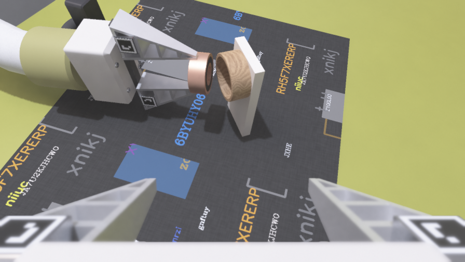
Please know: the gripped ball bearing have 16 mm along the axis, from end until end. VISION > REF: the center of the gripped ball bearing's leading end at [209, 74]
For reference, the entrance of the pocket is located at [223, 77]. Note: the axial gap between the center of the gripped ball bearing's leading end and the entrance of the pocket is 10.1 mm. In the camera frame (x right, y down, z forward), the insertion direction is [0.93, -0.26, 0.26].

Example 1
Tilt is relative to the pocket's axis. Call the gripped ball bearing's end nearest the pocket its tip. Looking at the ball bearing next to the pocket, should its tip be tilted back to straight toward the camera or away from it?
Its tip should be tilted back away from the camera.
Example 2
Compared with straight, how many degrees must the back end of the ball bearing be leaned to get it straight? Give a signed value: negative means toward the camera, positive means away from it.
-25°
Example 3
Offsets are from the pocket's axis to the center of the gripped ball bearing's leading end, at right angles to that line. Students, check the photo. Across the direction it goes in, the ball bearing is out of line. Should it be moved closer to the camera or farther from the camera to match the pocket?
Closer
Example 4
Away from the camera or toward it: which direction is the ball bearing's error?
Away from the camera.
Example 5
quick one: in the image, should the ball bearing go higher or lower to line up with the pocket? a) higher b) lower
b
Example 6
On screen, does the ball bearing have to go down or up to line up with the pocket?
Down
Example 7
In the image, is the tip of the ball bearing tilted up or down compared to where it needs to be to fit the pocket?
down
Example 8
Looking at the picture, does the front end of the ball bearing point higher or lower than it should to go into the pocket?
lower
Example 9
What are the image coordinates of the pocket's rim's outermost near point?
[229, 76]
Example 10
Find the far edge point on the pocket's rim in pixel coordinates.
[218, 78]
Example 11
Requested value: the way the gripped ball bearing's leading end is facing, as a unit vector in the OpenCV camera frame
[0.99, 0.12, -0.10]
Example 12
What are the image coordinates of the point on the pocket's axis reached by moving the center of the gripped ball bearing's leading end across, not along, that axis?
[213, 80]
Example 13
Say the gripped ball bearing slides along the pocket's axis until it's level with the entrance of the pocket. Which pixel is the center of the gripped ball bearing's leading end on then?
[219, 72]
